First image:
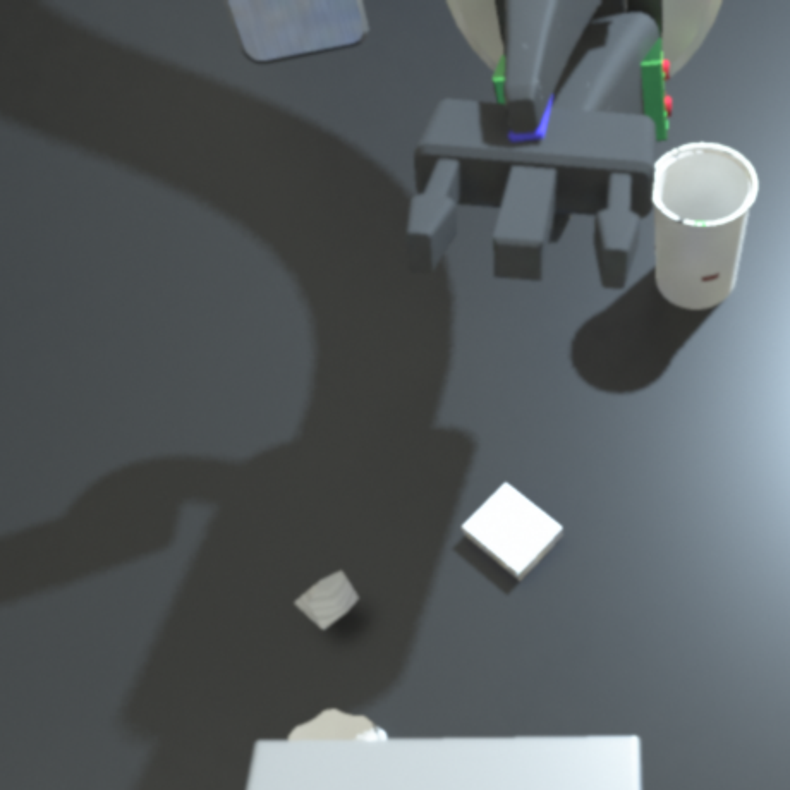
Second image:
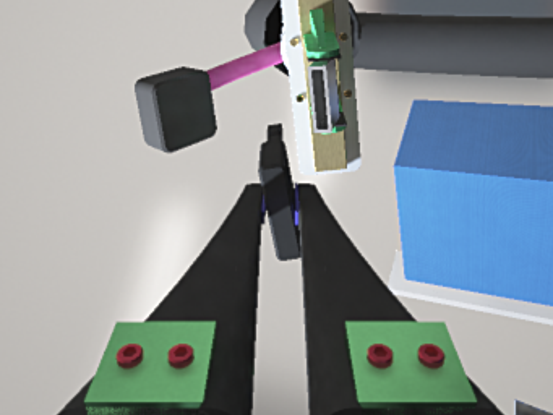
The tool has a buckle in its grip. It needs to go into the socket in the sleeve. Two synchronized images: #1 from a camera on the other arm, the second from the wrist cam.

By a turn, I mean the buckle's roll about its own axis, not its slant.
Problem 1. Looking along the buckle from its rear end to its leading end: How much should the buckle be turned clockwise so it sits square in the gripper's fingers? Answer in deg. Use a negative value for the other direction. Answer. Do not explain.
10

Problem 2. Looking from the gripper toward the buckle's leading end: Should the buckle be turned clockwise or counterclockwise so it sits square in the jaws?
Clockwise

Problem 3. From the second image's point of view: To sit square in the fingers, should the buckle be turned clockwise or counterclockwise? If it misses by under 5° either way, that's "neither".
Clockwise

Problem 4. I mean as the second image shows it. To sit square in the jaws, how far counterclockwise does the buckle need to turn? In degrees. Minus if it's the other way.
-10
